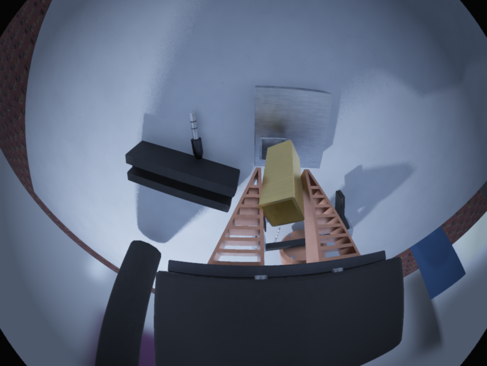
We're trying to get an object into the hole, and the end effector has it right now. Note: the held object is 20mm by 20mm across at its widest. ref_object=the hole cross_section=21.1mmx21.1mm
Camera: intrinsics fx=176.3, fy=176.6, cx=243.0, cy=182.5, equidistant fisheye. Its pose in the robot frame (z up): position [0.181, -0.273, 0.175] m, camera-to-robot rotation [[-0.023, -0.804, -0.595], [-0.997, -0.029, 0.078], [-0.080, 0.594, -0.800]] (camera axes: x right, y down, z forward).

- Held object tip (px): (283, 154)
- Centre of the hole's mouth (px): (272, 149)
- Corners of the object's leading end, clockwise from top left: (266, 148), (290, 139), (300, 160), (277, 167)
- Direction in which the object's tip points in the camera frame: [0.19, -0.65, 0.73]
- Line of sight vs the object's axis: 31 degrees
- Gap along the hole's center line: 0.028 m
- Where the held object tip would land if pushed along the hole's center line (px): (280, 140)

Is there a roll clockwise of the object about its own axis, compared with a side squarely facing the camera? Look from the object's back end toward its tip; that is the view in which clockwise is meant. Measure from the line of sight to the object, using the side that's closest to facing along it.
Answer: No

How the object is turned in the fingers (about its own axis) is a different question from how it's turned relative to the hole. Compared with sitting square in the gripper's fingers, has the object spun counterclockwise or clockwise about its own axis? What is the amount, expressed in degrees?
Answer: 32 degrees counterclockwise

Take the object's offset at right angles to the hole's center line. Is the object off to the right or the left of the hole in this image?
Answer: The right

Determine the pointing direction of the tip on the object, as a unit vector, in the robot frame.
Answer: [0.08, -0.11, -0.99]

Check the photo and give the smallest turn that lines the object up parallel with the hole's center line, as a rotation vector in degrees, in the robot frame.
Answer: [6, 5, 0]

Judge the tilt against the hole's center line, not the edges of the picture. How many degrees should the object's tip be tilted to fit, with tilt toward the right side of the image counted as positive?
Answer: -7°

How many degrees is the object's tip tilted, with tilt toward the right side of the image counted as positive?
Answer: 7°

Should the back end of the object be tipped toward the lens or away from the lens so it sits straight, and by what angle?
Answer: Toward the lens, 3°

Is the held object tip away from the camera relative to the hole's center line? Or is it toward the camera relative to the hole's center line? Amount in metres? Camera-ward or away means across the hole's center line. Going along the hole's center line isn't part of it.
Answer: 0.008 m toward

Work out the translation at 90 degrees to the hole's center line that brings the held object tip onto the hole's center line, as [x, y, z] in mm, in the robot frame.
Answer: [-9.9, 6.2, 0.0]

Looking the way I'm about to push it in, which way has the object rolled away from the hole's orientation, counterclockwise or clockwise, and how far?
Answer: Counterclockwise, 28°.

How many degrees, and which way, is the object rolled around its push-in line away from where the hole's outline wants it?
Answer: 28° counterclockwise.
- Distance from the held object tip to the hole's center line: 0.012 m
